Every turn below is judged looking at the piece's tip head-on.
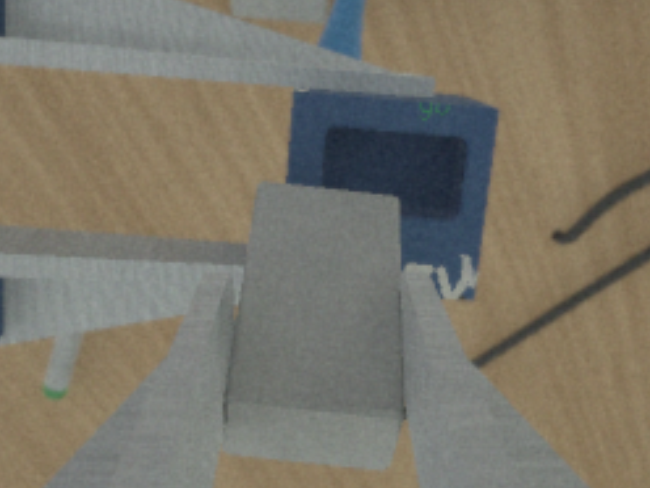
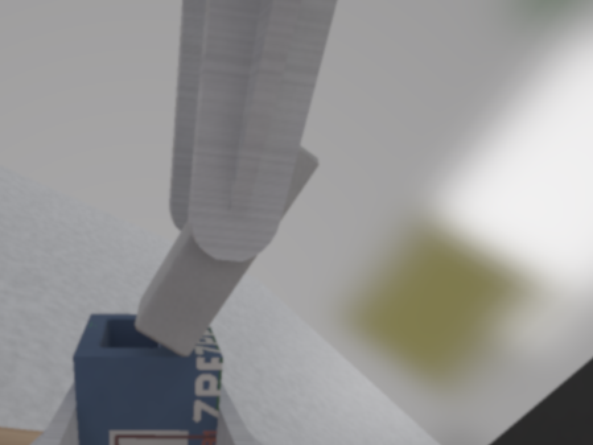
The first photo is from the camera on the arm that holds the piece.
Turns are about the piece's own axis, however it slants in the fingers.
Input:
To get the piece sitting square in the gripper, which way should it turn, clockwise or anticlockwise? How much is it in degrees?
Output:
Clockwise, 6°
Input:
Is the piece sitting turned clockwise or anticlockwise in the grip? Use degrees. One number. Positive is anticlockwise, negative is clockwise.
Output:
6
